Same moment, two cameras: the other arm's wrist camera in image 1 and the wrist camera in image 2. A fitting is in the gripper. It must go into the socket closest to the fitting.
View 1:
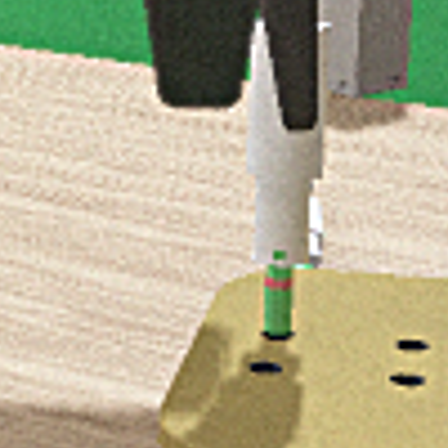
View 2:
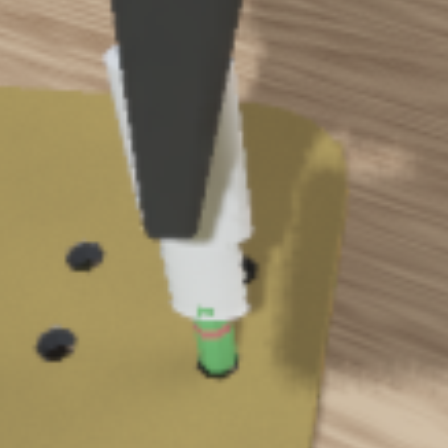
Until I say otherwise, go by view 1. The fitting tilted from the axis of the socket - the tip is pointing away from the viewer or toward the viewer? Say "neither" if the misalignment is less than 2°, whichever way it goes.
neither
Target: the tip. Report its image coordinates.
(277, 329)
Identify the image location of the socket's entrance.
(277, 334)
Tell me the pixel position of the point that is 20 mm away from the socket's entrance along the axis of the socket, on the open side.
(283, 211)
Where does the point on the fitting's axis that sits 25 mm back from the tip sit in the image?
(284, 174)
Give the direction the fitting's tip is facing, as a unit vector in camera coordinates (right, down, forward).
[-0.05, 0.98, 0.22]
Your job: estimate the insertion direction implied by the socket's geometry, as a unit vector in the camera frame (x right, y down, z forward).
[-0.04, 0.97, 0.22]
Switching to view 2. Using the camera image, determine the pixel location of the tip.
(218, 358)
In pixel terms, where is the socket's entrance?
(218, 361)
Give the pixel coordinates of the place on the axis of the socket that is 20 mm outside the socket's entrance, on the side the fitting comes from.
(202, 260)
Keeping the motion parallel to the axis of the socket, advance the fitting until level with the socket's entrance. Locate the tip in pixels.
(219, 361)
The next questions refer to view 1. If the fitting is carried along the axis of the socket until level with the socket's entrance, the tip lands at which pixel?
(277, 334)
